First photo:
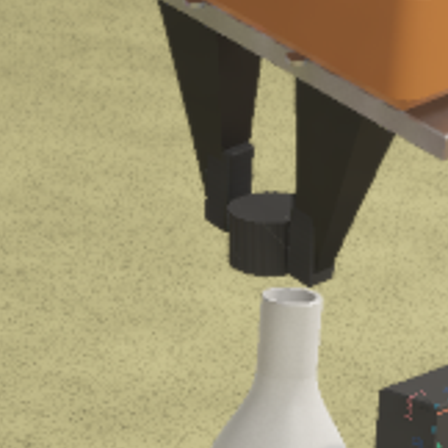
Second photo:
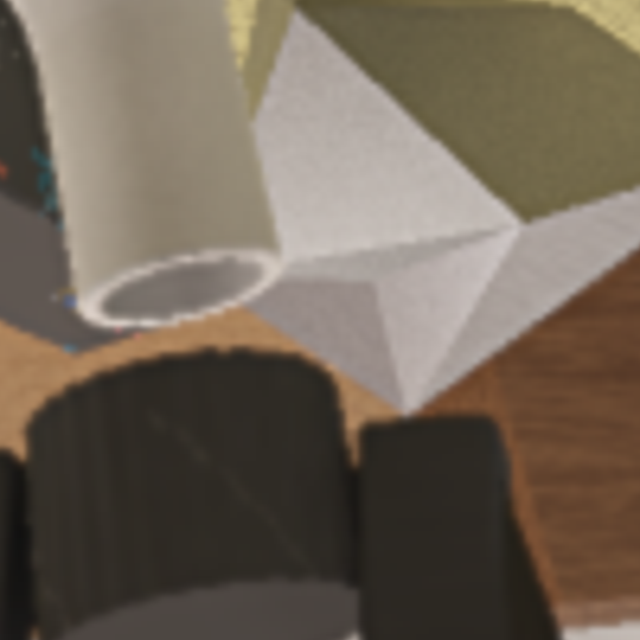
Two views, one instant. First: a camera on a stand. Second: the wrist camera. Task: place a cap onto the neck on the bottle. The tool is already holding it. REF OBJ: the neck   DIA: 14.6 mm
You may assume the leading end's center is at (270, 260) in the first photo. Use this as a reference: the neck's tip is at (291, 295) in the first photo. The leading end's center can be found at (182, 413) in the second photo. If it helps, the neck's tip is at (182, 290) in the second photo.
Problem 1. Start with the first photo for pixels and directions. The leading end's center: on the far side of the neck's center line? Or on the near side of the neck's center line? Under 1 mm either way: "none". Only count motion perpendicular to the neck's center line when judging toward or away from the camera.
near side

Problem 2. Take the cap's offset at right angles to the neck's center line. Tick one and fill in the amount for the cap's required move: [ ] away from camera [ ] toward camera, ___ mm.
Away from camera, 5 mm

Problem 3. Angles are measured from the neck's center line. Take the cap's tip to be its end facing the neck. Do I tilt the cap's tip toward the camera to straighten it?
Yes.

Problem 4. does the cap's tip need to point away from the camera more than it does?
no

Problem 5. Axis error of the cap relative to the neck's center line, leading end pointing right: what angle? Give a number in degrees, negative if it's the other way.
4

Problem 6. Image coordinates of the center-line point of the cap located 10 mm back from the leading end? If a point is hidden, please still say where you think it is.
(270, 220)

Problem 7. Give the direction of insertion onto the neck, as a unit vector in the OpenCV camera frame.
[-0.05, 0.93, 0.37]

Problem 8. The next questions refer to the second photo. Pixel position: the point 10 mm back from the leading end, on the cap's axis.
(204, 578)

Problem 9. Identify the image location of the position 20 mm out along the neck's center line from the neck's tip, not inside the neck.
(243, 597)

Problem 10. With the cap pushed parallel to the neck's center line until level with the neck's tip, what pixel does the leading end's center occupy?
(153, 261)

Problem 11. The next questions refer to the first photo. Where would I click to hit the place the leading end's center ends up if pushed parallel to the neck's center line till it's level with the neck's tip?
(268, 300)
